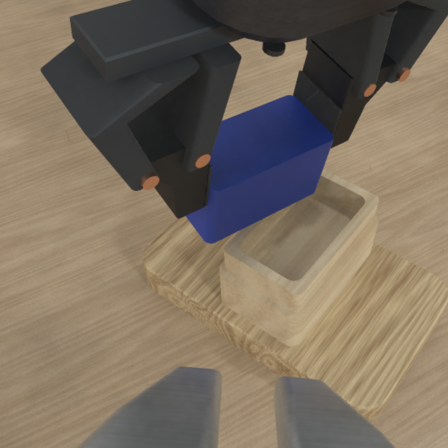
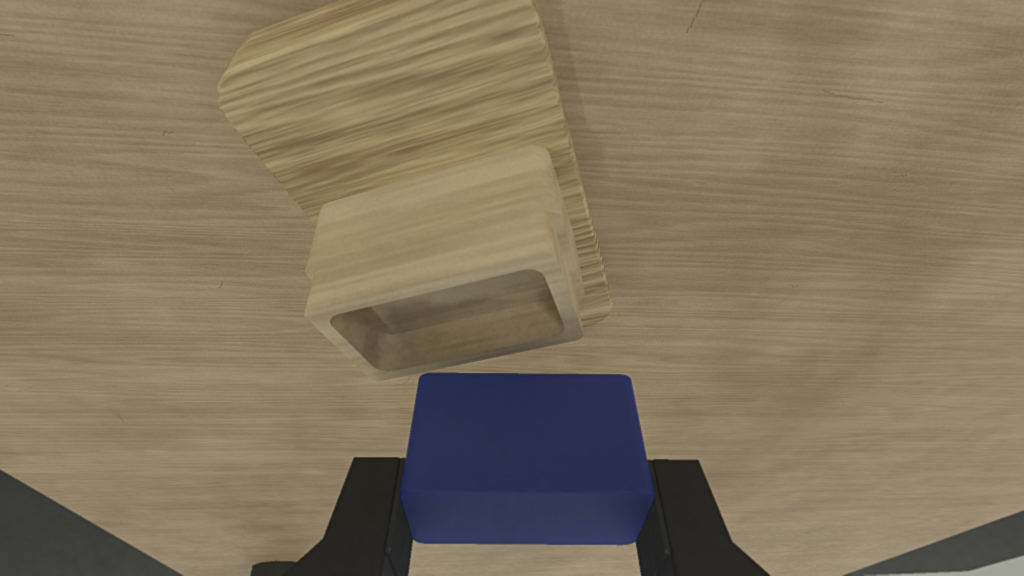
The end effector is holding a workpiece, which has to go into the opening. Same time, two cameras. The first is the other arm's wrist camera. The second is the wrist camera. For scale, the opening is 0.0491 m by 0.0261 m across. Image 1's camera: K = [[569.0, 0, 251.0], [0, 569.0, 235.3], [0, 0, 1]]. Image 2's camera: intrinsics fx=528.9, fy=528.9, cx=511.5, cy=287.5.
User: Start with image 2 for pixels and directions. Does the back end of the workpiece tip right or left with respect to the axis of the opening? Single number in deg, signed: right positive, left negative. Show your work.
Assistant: Leading end at (524, 404)
20 mm back along its center line: (525, 486)
If it were straight, that would be at (530, 491)
The difference has a component of 5.7 px left
At about 4.79 px/mm, that's 5.7 / 4.79 = 1.2 mm
Its back end leans asin(1.2 / 20) = 3° that way, so its leading end points right
Final answer: -3
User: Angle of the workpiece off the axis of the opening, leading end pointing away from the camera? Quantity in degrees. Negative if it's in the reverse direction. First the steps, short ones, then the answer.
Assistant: If it were straight, the workpiece would be seen about 64° from end-on
It's seen about 55° from end-on
Its back end leans 64 - 55 = 9° toward the camera, so its leading end points away from the camera
Final answer: +9
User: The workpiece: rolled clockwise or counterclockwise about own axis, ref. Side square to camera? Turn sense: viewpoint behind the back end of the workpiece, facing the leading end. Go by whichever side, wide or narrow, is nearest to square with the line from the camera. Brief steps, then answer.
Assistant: Across its leading end, its midline runs from (423, 403) to (624, 405)
Square to the camera, that would run from (423, 405) to (625, 403)
So it's rolled about 2° clockwise
Final answer: clockwise
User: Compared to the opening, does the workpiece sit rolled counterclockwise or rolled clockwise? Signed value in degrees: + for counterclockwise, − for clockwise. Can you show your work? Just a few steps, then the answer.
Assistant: Across its leading end, its midline runs from (423, 403) to (624, 405)
Matched to the opening, that would run from (430, 420) to (624, 387)
So it's rolled about 18° clockwise
Final answer: -18
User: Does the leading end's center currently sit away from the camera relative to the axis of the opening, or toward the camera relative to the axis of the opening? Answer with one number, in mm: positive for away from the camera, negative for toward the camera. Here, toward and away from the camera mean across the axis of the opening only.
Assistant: +13.8
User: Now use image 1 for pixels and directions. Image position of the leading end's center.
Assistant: (245, 193)
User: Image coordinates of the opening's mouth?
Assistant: (304, 222)
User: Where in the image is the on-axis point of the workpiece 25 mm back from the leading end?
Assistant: (255, 143)
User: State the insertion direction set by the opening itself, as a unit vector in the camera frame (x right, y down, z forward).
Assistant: [-0.01, 0.63, 0.77]
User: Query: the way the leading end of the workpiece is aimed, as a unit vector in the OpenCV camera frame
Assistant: [-0.13, 0.57, 0.81]
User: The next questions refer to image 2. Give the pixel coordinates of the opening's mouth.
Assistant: (450, 326)
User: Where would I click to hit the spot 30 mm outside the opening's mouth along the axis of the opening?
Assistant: (447, 454)
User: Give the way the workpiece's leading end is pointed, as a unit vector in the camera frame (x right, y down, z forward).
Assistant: [0.00, -0.68, 0.73]
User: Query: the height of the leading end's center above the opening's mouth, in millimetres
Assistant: 13.3 mm
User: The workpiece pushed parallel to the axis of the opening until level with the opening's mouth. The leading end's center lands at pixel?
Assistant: (520, 355)
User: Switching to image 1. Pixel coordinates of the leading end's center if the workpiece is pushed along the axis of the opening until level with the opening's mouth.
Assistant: (246, 218)
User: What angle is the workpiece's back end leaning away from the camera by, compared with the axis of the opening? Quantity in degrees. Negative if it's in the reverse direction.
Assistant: -4
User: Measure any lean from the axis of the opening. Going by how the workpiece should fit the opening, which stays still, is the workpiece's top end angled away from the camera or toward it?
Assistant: The top end is angled 4 degrees toward the camera.
